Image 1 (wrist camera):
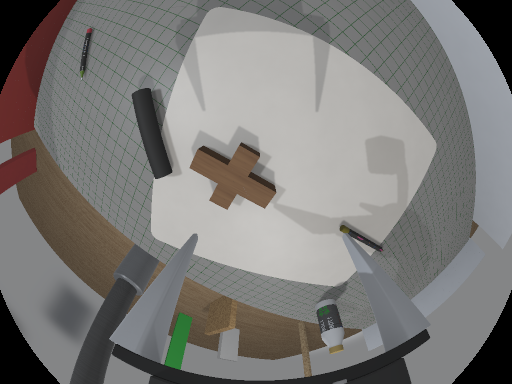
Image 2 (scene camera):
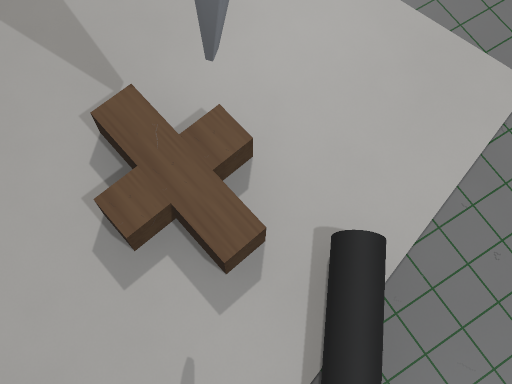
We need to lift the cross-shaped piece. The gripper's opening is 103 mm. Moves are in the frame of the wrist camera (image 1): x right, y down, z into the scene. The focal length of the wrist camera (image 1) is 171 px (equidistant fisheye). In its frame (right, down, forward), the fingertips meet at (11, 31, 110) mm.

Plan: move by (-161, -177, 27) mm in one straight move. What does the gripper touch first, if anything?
The table

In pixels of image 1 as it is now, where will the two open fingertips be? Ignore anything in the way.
(109, 84) and (169, 63)
